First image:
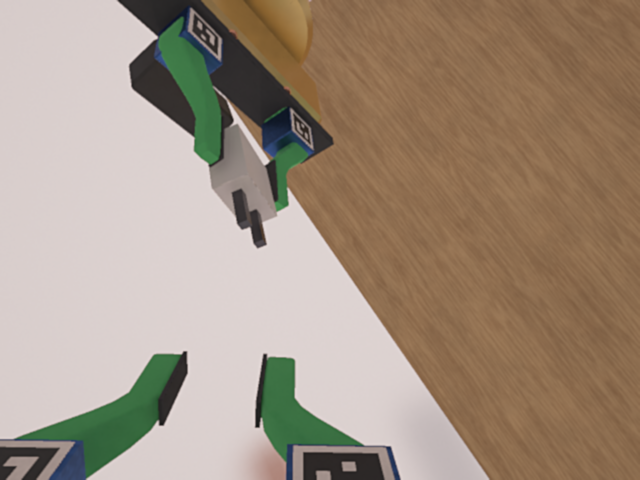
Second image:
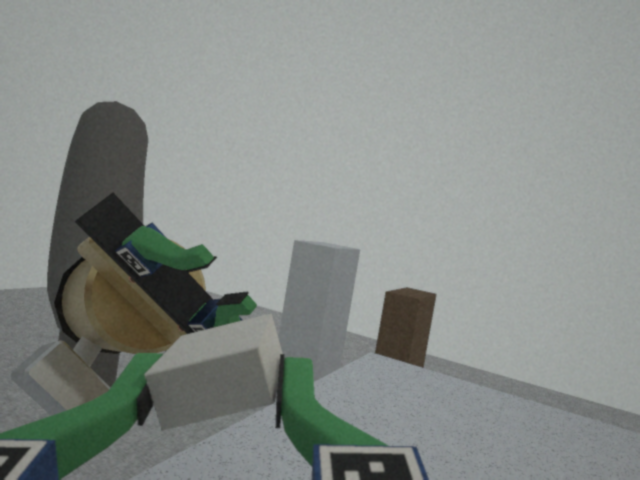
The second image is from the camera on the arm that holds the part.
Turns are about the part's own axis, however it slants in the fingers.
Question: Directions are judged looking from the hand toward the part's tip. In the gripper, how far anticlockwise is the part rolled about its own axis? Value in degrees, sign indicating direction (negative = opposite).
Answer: 17.3
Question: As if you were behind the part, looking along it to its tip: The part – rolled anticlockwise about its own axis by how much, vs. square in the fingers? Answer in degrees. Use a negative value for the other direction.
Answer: 17.3
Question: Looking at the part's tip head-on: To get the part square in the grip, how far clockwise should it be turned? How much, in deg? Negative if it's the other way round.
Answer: -17.3
